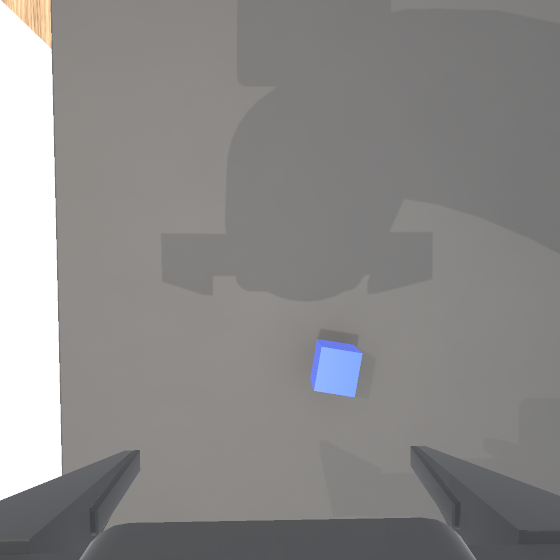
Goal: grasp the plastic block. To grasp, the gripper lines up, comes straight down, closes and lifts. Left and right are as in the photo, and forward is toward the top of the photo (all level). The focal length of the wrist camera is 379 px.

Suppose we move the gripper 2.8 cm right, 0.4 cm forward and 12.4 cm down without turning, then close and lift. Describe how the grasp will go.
It's held firmly, and lifts cleanly.

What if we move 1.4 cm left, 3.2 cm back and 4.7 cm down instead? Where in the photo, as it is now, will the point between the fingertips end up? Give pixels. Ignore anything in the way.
(242, 474)

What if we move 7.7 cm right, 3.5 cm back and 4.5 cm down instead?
(450, 483)

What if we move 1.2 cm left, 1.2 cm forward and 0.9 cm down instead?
(240, 408)

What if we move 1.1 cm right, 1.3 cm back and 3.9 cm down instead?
(300, 441)
